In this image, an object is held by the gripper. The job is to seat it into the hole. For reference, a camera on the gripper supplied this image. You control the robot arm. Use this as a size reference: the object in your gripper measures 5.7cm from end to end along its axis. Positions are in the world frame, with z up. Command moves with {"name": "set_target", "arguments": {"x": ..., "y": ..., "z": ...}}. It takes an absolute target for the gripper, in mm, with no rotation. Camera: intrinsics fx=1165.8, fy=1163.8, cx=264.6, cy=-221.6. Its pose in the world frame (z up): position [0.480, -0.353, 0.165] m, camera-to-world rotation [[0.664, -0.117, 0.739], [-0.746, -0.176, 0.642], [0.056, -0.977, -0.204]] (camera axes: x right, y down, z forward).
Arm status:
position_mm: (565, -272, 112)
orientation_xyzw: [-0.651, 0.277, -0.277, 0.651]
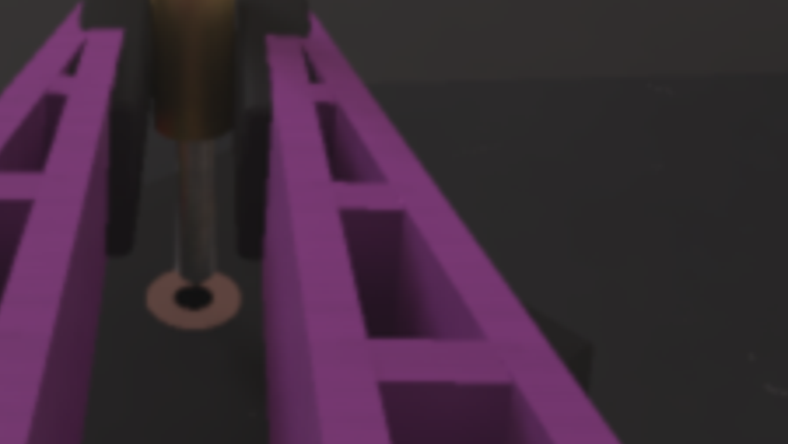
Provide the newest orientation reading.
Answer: [-0.651, 0.277, -0.277, 0.651]
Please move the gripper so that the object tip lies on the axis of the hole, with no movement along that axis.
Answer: {"name": "set_target", "arguments": {"x": 566, "y": -270, "z": 112}}
